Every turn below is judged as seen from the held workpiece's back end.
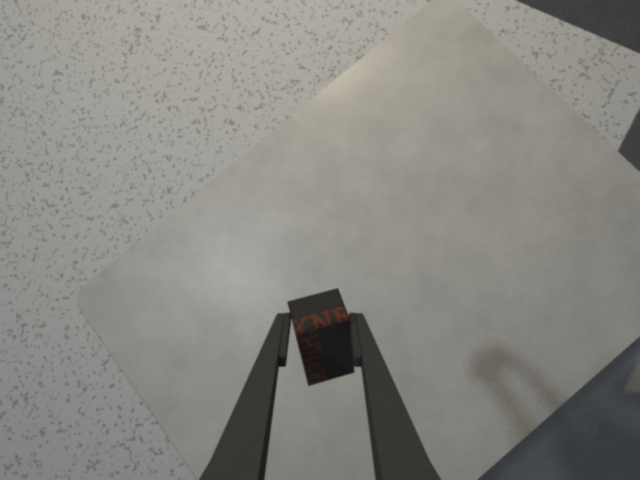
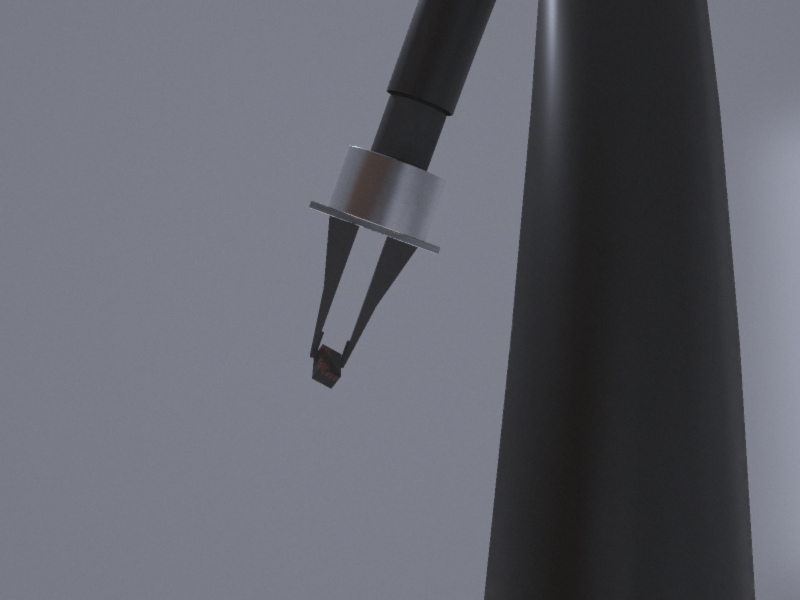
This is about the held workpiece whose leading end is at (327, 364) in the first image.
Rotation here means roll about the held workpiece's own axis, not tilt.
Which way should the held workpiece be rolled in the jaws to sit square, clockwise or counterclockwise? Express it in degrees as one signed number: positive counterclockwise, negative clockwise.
-14.4
